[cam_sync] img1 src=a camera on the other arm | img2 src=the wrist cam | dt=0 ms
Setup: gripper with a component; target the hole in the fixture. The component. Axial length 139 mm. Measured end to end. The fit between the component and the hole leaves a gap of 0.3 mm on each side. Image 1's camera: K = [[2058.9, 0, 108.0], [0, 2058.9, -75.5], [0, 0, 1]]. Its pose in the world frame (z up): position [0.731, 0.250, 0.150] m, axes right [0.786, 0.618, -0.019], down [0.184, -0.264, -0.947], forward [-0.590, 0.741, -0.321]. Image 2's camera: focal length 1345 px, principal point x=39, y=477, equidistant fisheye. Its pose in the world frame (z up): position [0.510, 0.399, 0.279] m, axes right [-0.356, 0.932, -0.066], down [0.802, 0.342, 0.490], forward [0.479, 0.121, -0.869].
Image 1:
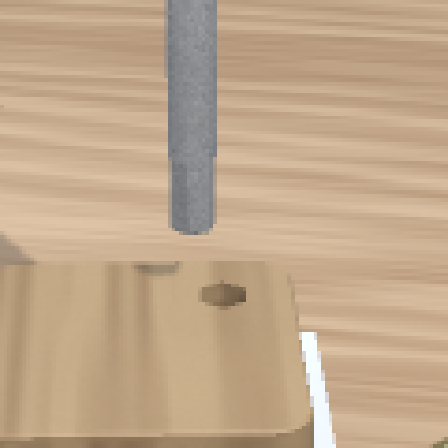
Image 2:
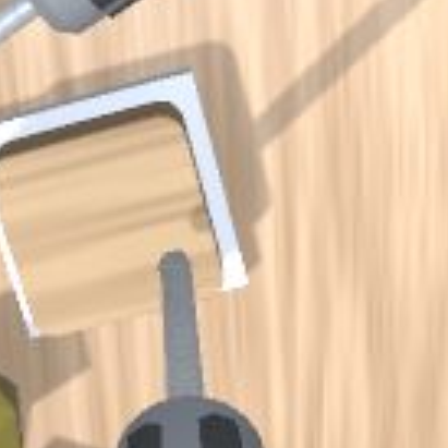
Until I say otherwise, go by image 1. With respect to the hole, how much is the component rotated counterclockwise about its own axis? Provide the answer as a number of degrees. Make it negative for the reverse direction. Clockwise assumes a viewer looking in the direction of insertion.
-13

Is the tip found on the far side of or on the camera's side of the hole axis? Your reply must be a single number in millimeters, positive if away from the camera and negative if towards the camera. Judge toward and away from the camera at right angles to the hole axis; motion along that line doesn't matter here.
0.9

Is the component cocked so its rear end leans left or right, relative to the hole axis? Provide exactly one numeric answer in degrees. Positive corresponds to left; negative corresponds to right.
0

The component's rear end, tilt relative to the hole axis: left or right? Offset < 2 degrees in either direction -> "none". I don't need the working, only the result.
none

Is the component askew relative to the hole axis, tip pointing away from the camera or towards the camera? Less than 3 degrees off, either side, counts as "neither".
neither

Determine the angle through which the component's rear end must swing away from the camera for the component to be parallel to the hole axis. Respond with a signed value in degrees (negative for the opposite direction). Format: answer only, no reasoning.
0
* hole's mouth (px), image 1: x=222, y=295
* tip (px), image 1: x=192, y=226
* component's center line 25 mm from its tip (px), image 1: x=191, y=45
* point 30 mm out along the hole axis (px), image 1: x=222, y=80
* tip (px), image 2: x=175, y=262
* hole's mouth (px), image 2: x=174, y=265
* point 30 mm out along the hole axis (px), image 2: x=178, y=321
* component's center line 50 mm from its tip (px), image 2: x=183, y=368
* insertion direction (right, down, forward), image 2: [0.07, -0.49, 0.87]
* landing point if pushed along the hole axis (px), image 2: x=174, y=247
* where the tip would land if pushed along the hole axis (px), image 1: x=192, y=291

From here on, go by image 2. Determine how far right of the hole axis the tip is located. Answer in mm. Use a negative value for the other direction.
0.3
